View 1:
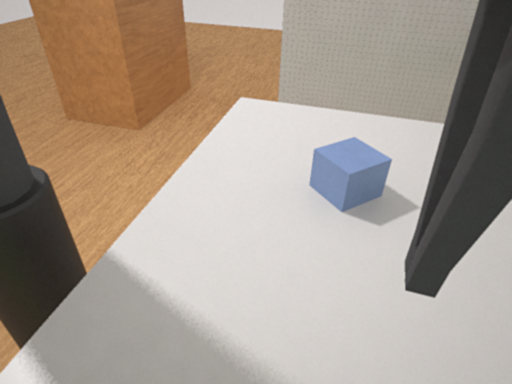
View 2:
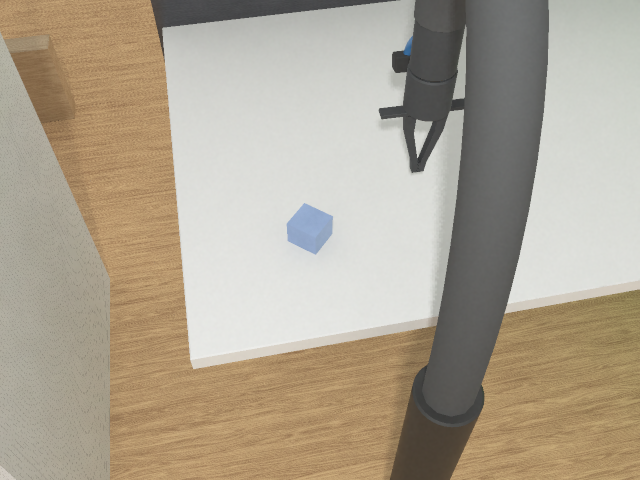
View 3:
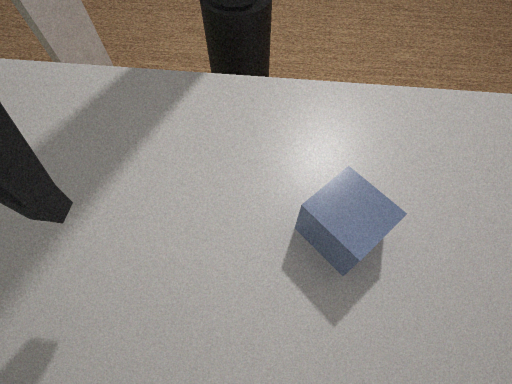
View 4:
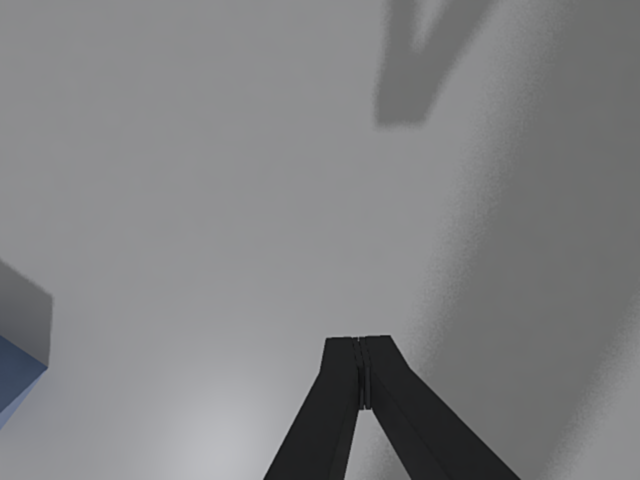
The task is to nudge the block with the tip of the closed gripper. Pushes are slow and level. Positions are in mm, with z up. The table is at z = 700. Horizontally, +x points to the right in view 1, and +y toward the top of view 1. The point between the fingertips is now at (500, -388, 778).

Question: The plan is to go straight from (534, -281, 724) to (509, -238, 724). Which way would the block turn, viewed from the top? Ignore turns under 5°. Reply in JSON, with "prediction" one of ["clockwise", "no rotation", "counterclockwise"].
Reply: {"prediction": "clockwise"}
